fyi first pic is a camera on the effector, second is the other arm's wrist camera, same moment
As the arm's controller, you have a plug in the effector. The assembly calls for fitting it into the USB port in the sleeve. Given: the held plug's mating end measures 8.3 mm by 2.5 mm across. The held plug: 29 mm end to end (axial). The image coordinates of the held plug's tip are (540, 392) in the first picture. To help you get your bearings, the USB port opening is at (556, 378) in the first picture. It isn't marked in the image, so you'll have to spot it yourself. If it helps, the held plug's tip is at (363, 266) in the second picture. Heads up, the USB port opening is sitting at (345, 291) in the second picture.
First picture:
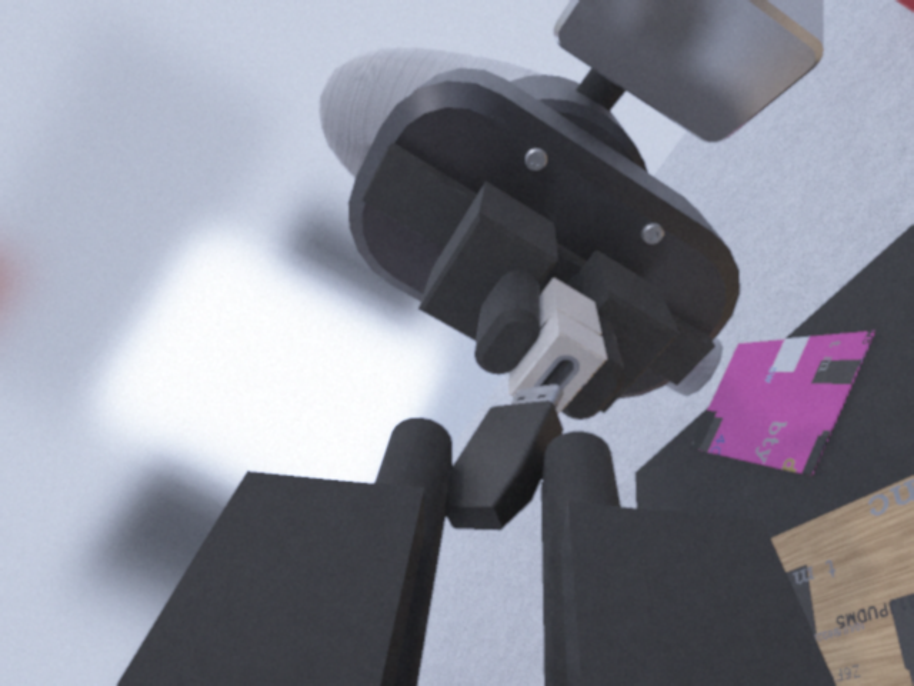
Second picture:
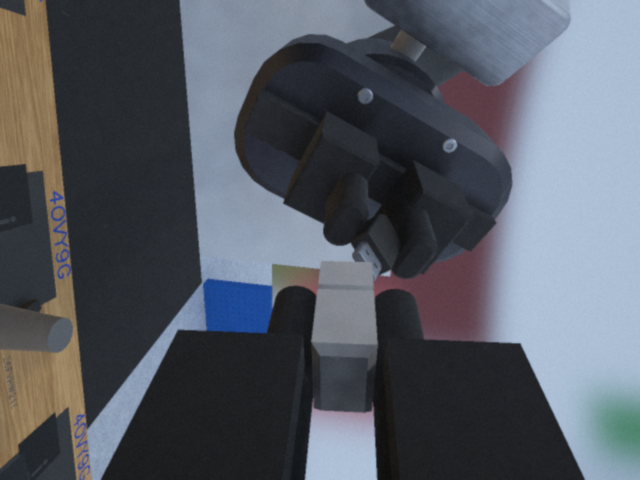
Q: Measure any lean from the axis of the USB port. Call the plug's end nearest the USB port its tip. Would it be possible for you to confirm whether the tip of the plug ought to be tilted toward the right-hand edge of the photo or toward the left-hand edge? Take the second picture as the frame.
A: It ought to be tilted toward the right-hand edge.

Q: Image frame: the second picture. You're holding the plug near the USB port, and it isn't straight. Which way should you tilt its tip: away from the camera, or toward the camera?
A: away

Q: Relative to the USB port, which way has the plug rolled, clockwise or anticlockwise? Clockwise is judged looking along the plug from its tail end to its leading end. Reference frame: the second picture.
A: clockwise

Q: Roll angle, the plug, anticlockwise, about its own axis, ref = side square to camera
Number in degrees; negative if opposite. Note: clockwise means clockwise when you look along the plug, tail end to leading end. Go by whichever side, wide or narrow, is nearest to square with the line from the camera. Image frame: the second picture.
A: +30

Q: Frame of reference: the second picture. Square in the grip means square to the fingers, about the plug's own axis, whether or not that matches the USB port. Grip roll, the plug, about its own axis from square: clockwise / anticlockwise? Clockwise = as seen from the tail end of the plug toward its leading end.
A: anticlockwise
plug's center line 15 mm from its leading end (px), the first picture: (509, 450)
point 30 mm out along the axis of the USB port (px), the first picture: (565, 502)
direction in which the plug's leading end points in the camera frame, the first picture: [0.41, -0.49, 0.77]
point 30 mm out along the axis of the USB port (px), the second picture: (347, 222)
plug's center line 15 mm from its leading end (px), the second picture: (376, 244)
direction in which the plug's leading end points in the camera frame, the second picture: [-0.32, 0.33, -0.89]
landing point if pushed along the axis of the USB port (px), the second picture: (364, 290)
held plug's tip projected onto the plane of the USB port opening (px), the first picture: (539, 365)

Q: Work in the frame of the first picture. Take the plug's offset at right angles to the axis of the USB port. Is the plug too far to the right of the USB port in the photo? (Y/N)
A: N

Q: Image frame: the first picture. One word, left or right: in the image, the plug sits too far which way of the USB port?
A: left

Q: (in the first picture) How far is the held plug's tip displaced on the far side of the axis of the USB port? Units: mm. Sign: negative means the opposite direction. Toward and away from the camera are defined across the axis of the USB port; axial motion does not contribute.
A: -2.9

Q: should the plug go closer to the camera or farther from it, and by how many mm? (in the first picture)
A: farther from the camera, 2.9 mm
